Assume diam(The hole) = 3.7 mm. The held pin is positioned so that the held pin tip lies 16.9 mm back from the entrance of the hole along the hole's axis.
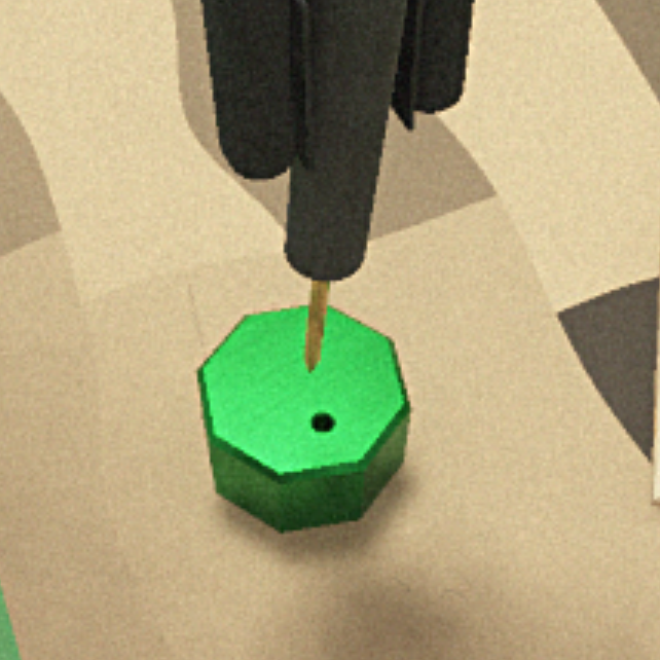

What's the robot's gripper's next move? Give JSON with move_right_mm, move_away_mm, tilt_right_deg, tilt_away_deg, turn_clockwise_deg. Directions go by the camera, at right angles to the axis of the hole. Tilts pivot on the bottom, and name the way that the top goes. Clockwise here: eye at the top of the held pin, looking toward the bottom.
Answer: {"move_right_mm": 2.3, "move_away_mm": 1.0, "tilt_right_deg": -4, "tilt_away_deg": -2, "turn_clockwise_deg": 0}
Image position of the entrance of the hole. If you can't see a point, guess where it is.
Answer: [322, 422]
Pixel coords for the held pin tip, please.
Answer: [310, 372]
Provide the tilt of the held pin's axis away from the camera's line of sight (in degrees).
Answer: 36
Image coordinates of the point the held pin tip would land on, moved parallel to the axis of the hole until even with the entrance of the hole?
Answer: [309, 427]
